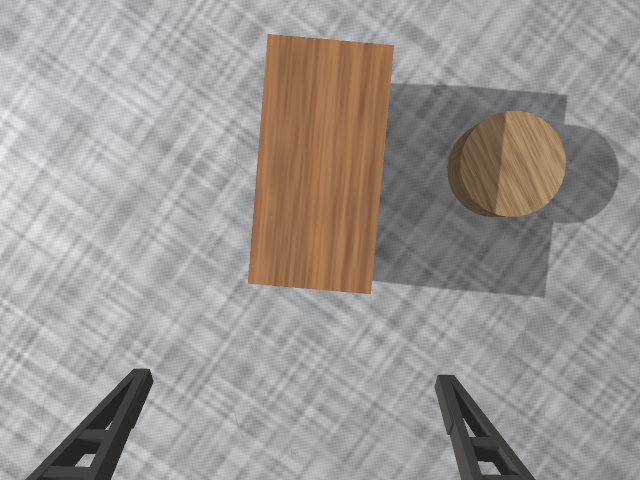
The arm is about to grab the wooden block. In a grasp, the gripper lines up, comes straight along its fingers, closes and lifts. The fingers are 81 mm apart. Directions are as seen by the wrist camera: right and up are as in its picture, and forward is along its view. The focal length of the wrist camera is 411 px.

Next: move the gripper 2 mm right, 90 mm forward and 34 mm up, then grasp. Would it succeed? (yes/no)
yes

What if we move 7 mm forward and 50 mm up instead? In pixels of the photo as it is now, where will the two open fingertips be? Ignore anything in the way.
[161, 201] and [429, 206]
